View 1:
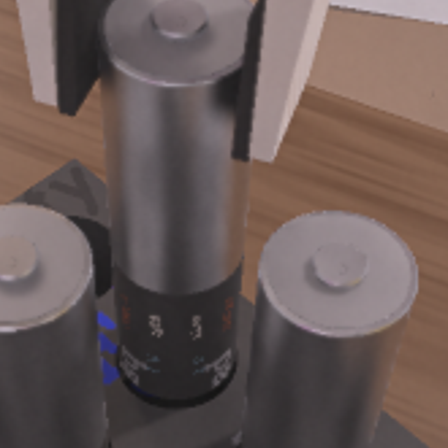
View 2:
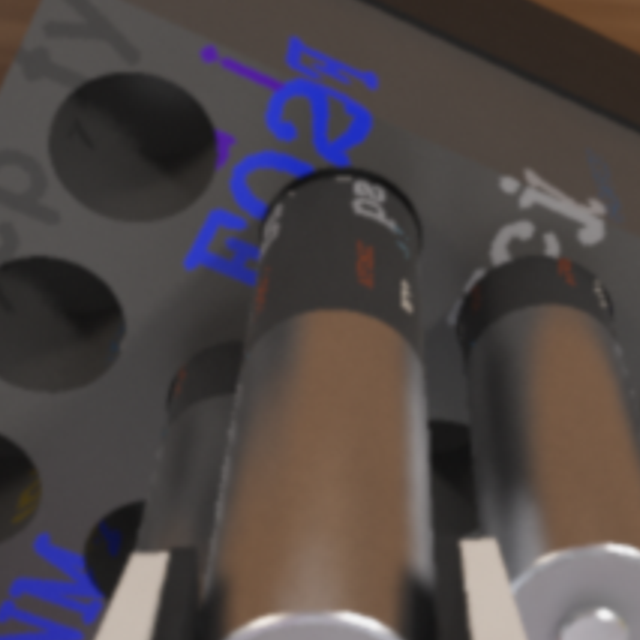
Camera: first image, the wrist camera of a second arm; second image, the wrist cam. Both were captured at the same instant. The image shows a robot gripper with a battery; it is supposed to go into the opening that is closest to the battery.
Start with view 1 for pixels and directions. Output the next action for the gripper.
It's lined up and straight, so slide it straight in.
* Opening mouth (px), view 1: (176, 356)
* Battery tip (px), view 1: (176, 350)
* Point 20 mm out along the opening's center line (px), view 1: (177, 280)
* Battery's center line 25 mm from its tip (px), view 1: (177, 251)
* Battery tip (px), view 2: (340, 245)
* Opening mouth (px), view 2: (341, 239)
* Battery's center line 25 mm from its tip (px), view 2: (333, 375)
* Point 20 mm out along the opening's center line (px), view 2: (335, 337)
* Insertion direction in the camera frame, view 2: [-0.05, -0.34, 0.94]
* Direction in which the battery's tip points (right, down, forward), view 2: [-0.05, -0.35, 0.94]
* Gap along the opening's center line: 1.5 mm
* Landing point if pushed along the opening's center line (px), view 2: (341, 238)
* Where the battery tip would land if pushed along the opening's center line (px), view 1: (176, 356)
